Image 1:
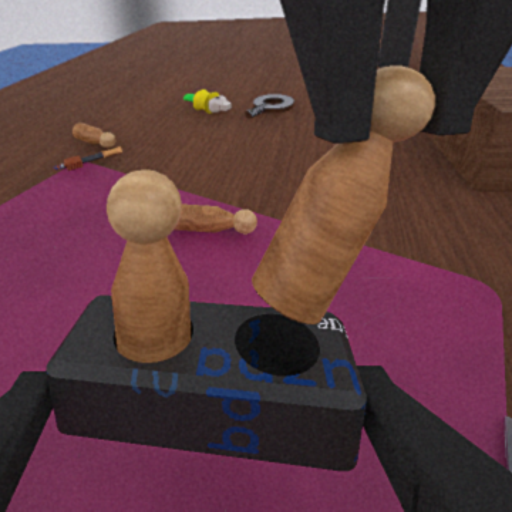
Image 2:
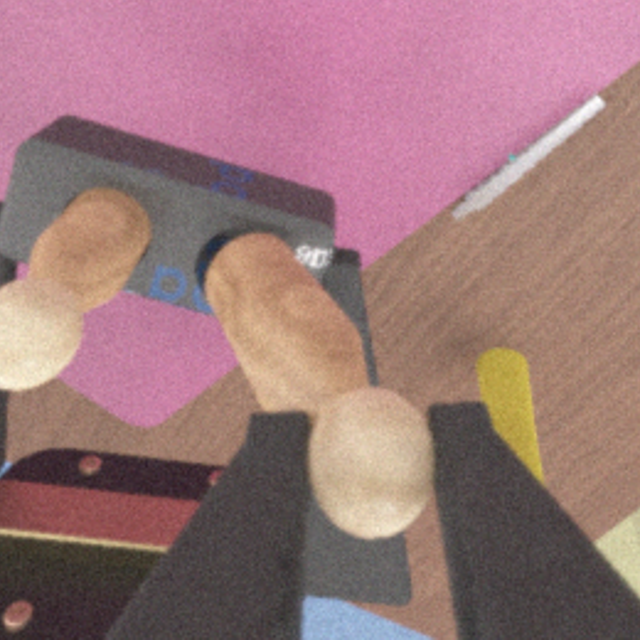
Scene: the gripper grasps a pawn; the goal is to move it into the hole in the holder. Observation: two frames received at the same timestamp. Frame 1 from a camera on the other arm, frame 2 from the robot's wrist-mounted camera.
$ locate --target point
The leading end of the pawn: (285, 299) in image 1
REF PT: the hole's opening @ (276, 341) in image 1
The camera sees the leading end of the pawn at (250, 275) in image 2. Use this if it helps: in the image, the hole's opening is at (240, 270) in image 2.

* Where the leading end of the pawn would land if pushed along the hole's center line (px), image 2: (256, 253)
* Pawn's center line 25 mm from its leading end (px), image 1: (337, 203)
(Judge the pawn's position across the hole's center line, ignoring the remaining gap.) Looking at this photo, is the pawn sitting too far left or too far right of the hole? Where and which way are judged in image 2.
It's sitting too far right.
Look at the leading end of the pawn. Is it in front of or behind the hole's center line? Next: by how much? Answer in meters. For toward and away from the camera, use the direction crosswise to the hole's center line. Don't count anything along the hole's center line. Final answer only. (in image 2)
0.004 m in front
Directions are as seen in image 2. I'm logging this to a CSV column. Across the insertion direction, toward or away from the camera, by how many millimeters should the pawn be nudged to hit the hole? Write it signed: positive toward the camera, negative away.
-4
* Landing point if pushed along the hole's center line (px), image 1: (283, 328)
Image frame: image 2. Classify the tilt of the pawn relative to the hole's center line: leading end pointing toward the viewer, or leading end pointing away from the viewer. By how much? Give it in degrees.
9° away
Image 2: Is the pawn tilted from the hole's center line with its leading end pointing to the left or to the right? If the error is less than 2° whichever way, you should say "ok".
Left
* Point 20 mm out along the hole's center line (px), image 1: (279, 262)
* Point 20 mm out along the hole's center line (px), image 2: (222, 333)
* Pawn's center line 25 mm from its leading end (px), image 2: (300, 351)
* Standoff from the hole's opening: 0.008 m
